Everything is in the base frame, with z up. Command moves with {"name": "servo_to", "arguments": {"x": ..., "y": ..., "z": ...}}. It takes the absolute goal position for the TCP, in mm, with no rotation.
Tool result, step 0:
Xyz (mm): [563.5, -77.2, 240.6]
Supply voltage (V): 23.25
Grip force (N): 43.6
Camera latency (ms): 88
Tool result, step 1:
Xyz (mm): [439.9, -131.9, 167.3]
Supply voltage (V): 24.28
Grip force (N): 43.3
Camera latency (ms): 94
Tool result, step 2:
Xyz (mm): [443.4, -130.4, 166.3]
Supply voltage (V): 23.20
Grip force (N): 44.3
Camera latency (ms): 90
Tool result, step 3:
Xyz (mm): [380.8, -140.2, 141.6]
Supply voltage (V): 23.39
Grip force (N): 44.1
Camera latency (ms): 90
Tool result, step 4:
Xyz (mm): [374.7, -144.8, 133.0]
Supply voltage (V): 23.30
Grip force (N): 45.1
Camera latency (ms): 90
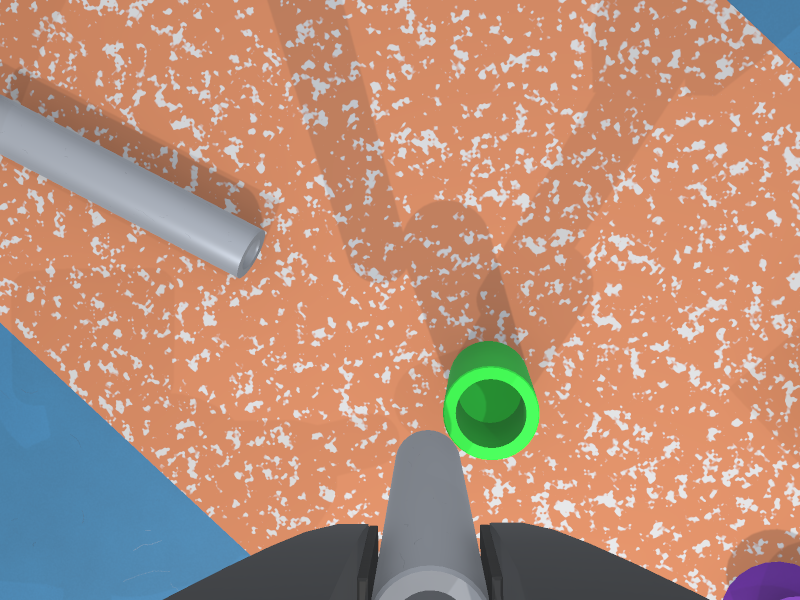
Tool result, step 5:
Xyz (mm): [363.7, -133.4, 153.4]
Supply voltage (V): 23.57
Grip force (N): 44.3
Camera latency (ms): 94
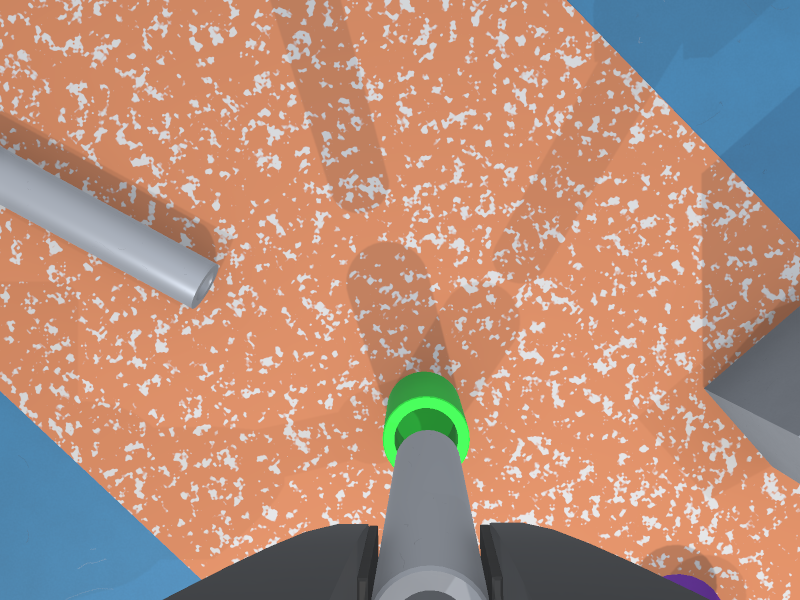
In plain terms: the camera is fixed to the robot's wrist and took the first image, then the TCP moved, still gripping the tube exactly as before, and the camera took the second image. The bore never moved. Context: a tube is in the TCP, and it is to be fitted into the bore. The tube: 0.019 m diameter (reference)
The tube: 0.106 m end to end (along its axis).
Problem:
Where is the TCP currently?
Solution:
[363.7, -133.4, 153.4]
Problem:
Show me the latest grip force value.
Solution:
44.3 N
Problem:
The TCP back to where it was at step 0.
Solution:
{"name": "servo_to", "arguments": {"x": 563.5, "y": -77.2, "z": 240.6}}
